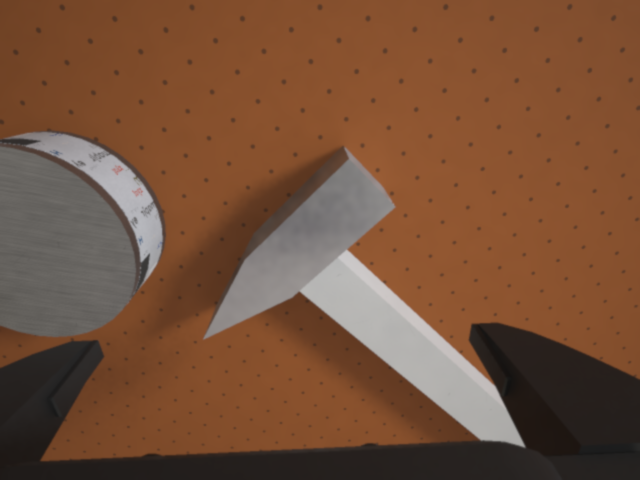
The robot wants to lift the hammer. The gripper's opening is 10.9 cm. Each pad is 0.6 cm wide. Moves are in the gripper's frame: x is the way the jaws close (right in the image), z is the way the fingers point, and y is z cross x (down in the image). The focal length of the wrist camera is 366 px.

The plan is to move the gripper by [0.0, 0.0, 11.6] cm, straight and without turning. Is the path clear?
No.

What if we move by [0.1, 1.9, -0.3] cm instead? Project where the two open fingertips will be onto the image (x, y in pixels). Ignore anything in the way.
[115, 401] and [466, 385]

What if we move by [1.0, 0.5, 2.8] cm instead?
[172, 304] and [464, 291]
